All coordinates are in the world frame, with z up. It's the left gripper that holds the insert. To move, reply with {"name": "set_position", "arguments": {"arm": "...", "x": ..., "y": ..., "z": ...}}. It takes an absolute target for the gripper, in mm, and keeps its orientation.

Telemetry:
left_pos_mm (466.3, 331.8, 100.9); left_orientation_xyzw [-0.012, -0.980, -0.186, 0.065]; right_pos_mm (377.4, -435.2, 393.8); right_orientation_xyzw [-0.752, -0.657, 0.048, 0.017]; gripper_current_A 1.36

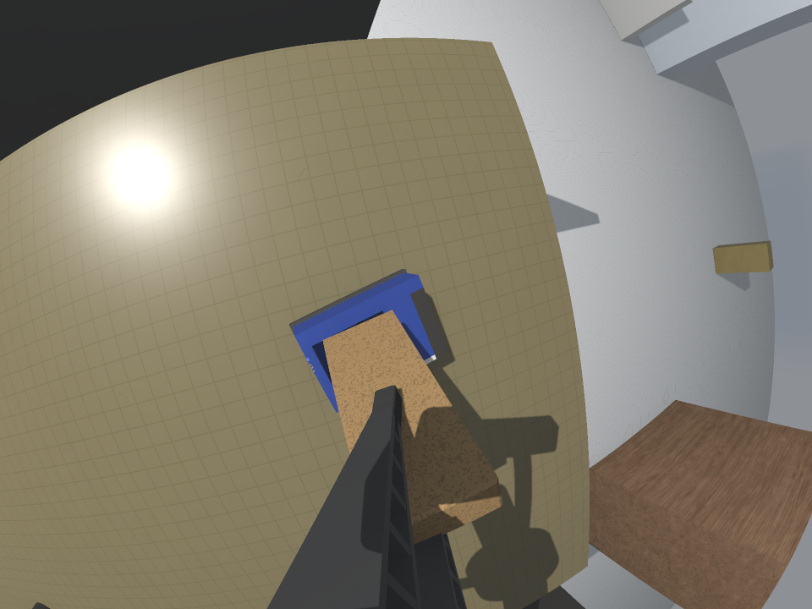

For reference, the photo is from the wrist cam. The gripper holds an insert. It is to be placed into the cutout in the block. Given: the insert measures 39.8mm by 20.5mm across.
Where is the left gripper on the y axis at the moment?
331.8 mm
